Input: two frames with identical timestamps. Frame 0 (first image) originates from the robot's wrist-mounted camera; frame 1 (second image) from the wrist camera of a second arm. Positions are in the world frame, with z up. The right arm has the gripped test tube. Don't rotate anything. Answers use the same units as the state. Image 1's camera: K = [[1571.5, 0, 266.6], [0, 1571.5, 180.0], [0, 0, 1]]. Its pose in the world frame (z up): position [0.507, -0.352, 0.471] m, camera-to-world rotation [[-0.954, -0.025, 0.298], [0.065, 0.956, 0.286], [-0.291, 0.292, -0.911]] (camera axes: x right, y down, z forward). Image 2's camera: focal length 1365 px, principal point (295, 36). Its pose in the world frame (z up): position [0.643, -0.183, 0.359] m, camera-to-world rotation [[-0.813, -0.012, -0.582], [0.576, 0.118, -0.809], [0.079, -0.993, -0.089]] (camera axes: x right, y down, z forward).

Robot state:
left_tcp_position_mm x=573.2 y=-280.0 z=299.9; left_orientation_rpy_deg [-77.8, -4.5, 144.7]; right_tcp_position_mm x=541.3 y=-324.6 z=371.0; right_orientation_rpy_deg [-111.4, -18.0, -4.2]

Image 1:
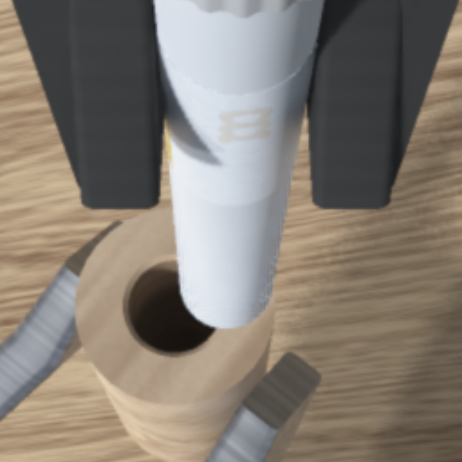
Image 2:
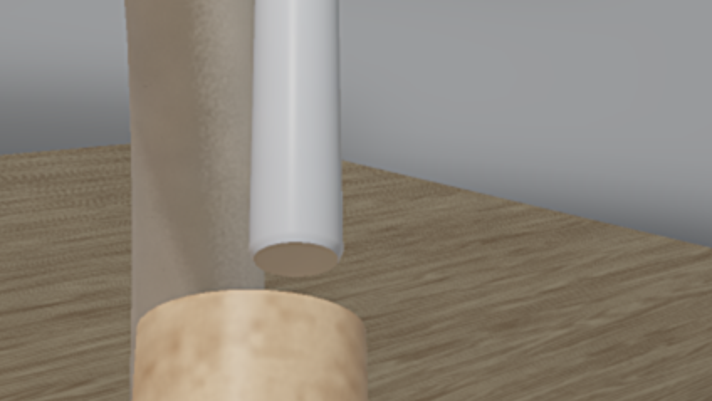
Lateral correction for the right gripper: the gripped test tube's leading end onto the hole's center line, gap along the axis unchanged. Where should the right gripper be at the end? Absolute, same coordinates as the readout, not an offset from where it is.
x=546.7 y=-324.7 z=373.0
